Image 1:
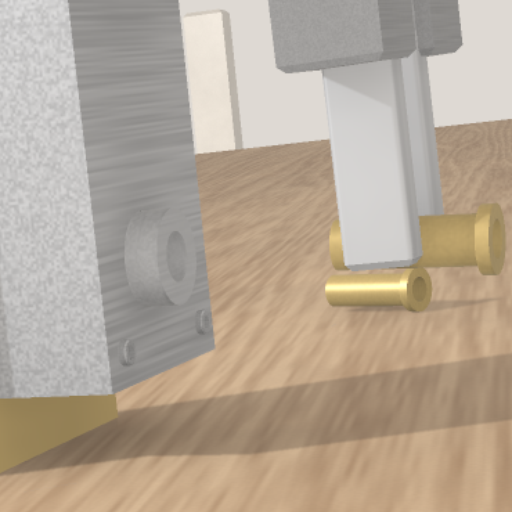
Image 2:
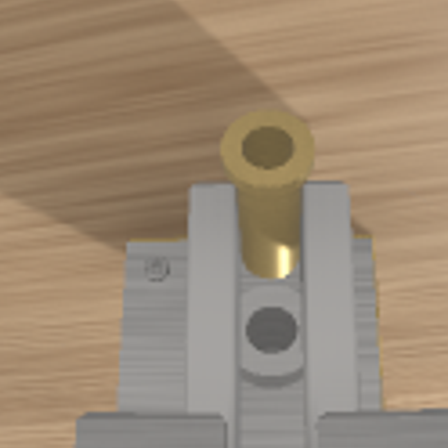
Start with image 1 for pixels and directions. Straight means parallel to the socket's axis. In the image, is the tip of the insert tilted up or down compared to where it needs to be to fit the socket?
up
